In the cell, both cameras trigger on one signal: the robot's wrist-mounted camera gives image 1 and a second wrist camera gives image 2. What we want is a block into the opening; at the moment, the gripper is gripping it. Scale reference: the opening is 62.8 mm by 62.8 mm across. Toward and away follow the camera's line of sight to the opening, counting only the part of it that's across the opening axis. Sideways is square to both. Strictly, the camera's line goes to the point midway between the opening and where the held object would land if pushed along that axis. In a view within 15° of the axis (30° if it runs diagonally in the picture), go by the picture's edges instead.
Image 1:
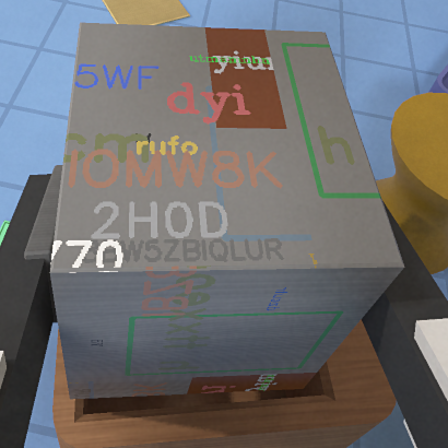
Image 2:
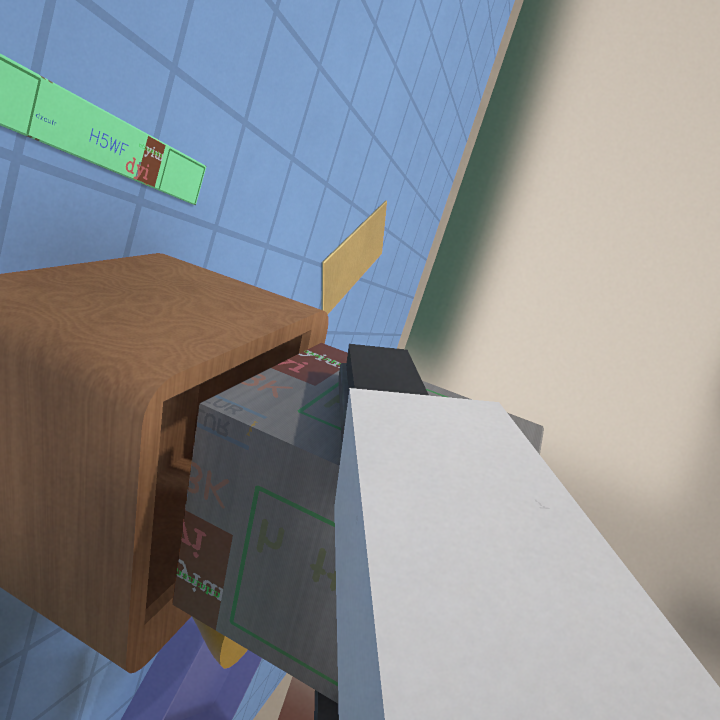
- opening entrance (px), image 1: (196, 280)
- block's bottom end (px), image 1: (183, 278)
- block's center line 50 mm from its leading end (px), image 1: (205, 181)
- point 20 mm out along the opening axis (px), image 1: (205, 248)
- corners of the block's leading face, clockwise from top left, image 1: (86, 189), (267, 189), (302, 389), (69, 399)
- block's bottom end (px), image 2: (253, 459)
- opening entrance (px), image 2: (237, 460)
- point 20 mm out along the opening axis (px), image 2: (296, 489)
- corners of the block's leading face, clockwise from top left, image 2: (198, 402), (319, 342), (286, 493), (170, 603)
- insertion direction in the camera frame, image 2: [-0.90, -0.34, 0.28]
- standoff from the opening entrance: 6.1 mm
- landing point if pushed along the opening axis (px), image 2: (235, 450)
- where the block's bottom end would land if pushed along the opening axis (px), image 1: (181, 288)
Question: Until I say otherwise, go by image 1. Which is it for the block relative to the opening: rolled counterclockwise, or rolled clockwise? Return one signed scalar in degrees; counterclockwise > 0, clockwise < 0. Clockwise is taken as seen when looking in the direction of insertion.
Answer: -2
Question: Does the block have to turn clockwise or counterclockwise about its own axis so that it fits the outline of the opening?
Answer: counterclockwise
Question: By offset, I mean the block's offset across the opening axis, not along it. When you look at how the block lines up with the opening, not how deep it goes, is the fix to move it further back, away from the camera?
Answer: Yes
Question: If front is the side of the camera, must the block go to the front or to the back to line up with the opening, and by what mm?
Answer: To the back, 3.4 mm.
